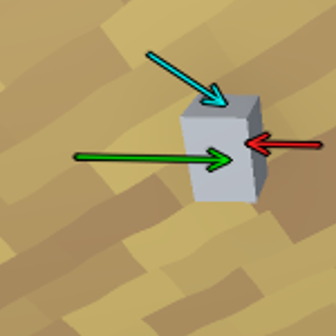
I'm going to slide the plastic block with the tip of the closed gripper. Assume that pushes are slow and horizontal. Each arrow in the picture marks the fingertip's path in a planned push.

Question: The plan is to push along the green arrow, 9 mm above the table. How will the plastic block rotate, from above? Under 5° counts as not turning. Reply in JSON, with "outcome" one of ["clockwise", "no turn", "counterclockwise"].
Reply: {"outcome": "counterclockwise"}
